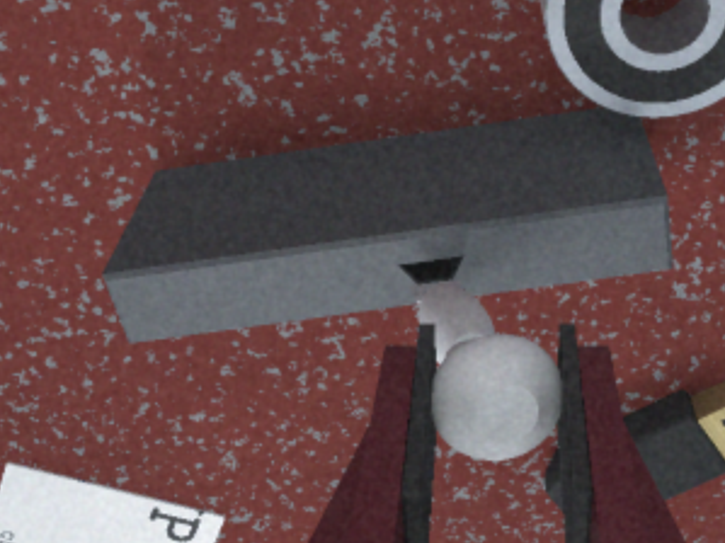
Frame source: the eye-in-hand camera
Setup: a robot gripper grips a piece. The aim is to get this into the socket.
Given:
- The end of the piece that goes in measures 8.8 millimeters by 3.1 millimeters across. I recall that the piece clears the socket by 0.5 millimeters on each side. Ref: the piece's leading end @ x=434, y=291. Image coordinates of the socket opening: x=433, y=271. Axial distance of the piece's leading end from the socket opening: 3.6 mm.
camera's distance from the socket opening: 18.1 cm
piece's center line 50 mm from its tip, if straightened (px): x=427, y=532
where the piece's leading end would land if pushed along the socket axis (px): x=434, y=278
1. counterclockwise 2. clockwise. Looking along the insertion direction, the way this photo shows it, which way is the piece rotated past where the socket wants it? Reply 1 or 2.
2
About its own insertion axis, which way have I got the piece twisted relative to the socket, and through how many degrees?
Clockwise, through 8 degrees.
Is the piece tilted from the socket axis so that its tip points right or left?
left
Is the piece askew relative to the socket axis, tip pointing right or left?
left
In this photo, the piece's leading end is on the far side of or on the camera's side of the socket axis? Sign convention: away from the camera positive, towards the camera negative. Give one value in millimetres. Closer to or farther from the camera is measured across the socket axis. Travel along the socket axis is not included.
2
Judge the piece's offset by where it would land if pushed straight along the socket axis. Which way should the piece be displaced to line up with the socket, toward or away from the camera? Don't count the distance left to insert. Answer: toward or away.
toward
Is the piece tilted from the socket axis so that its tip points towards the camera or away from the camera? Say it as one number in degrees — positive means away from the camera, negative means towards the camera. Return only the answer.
24
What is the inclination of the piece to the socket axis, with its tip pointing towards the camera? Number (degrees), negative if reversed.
-24
